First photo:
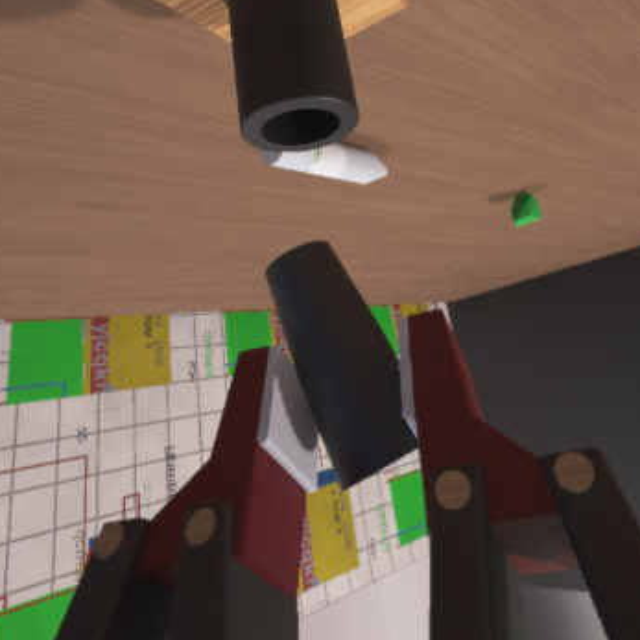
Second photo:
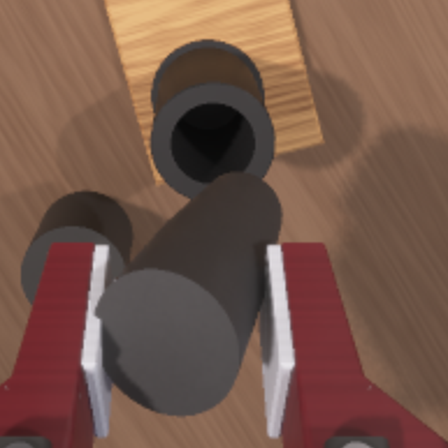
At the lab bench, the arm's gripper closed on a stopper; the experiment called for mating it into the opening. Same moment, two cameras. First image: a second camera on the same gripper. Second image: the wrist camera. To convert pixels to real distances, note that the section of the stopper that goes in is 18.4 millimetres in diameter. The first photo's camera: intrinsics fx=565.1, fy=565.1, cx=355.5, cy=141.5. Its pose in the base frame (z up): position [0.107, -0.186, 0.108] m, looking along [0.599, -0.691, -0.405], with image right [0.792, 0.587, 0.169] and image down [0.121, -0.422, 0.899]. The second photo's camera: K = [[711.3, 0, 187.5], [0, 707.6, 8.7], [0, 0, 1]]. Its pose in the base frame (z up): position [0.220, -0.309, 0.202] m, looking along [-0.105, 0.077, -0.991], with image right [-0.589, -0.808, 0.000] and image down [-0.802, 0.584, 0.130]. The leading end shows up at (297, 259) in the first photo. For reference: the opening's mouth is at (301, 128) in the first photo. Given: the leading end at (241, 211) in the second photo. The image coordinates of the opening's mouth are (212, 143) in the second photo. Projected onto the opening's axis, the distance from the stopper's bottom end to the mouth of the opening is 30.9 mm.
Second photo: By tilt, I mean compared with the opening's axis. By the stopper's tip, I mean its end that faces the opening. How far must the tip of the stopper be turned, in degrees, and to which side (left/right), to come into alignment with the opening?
18 degrees, left
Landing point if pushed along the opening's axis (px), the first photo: (280, 129)
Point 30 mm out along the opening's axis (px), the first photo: (319, 253)
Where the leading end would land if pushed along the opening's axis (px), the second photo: (231, 154)
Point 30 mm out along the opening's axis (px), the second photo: (218, 196)

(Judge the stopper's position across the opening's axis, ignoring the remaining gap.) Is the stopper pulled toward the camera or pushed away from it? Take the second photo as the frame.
pushed

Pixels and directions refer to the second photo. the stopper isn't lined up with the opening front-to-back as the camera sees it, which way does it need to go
forward, toward the camera

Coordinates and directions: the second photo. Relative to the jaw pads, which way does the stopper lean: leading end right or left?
Right
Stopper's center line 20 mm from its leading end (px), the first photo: (339, 348)
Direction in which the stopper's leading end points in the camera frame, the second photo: [0.31, -0.13, 0.94]

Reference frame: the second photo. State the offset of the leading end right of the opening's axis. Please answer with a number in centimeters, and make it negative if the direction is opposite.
0.37
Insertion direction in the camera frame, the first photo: [-0.17, -0.90, 0.40]
